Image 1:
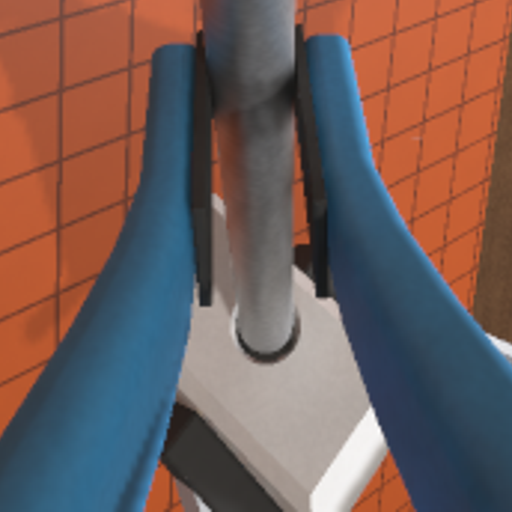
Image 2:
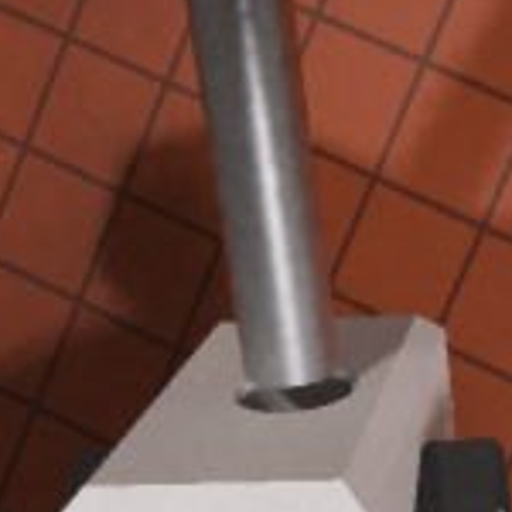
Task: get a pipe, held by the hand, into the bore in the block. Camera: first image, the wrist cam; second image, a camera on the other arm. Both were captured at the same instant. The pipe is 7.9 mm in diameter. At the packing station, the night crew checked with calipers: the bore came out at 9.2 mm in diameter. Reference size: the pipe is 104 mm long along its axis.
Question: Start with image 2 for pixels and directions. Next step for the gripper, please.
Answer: It's lined up and straight, so guide it straight in.
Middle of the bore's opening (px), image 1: [265, 325]
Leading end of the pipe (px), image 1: [265, 322]
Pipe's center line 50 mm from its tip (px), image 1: [258, 188]
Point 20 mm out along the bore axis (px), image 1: [263, 281]
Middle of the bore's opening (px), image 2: [296, 388]
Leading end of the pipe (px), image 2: [292, 369]
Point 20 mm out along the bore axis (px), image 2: [262, 150]
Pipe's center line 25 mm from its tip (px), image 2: [248, 61]
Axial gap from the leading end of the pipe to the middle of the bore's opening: 1.7 mm
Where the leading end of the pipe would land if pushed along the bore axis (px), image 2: [295, 388]
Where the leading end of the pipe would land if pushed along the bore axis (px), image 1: [265, 326]
